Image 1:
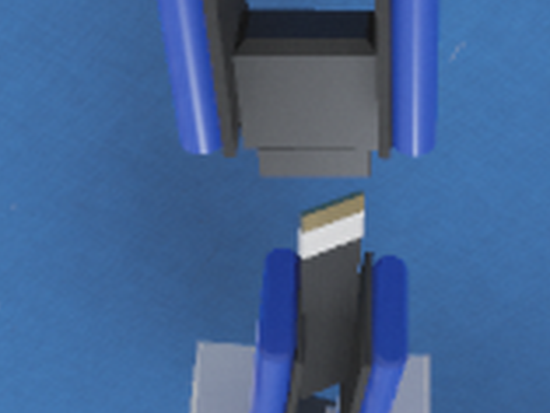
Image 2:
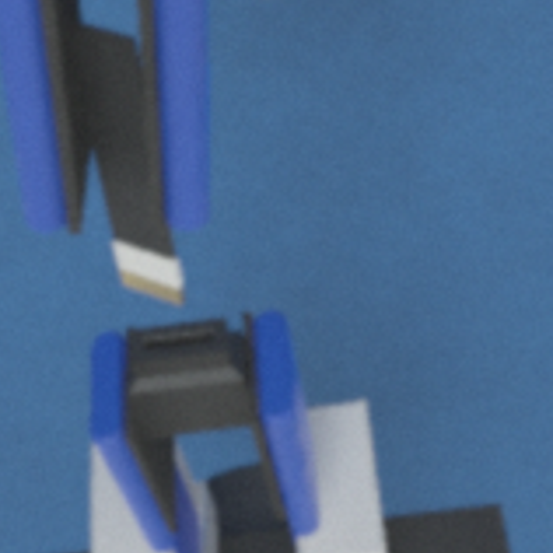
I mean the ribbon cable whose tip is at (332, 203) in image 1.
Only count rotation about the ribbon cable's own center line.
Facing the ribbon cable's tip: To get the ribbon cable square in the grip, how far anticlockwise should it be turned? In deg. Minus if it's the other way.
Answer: -27

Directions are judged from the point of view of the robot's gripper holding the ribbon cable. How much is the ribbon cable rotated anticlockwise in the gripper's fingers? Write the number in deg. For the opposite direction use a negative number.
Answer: -27

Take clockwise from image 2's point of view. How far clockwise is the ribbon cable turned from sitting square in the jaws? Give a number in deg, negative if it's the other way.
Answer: 27
